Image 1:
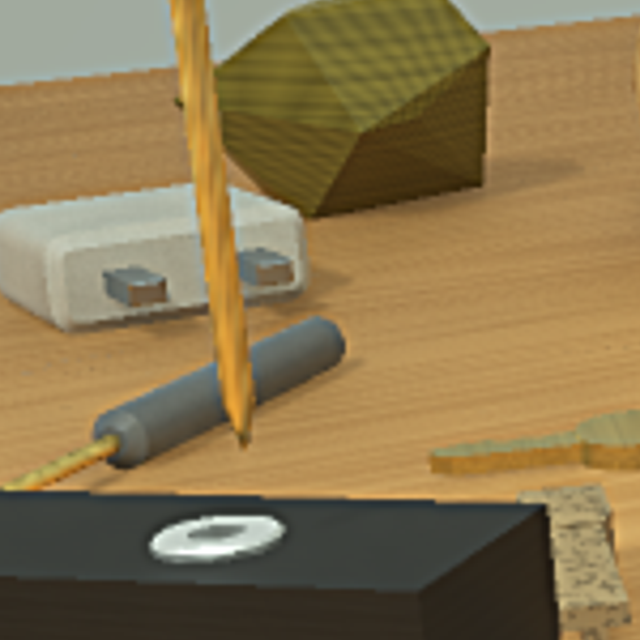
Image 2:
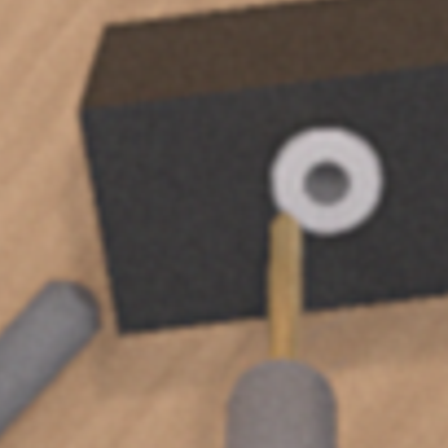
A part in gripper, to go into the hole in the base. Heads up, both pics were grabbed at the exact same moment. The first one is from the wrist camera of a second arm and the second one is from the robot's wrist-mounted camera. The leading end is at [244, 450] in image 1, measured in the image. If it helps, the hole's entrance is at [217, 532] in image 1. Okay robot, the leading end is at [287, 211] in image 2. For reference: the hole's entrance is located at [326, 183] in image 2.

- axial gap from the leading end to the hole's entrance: 7.2 mm
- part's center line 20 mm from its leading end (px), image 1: [213, 208]
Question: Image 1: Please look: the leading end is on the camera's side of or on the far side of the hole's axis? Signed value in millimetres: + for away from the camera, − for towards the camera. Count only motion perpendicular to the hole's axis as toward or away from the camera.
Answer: -2.4
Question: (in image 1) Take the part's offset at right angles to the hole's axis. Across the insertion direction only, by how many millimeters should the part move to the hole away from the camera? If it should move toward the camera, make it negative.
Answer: +2.4 mm
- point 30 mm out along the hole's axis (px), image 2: [331, 309]
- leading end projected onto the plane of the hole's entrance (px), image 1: [256, 534]
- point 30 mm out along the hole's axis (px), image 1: [168, 173]
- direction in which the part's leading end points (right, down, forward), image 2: [-0.01, -0.36, 0.93]
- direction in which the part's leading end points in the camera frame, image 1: [0.06, 0.95, 0.30]
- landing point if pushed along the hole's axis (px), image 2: [287, 184]
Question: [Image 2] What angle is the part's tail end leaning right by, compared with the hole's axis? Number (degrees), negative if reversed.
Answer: 0
